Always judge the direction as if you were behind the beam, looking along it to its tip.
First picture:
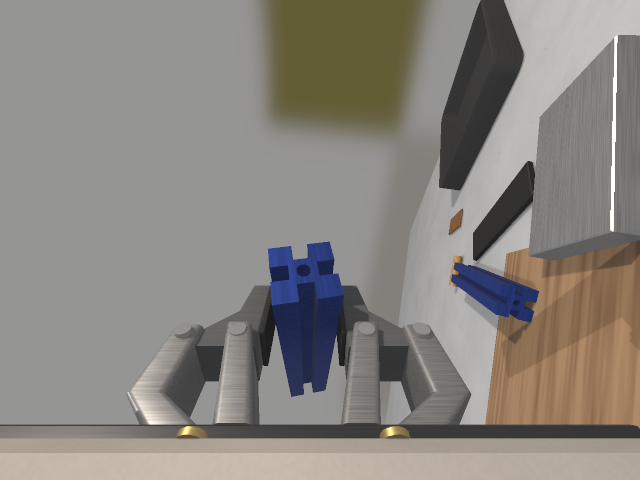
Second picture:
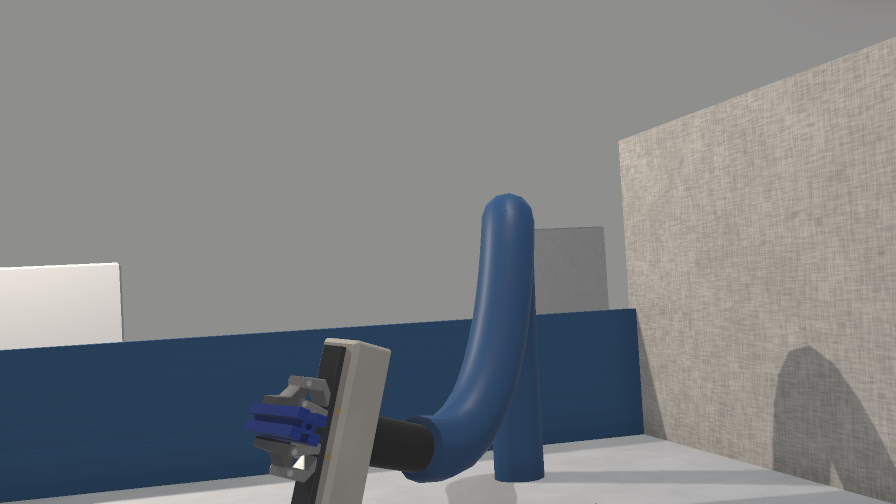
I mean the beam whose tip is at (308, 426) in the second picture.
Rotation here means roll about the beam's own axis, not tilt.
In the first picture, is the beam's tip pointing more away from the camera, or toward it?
away
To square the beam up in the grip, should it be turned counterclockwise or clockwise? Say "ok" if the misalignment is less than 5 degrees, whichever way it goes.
clockwise
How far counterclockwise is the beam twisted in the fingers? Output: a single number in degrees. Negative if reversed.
+10
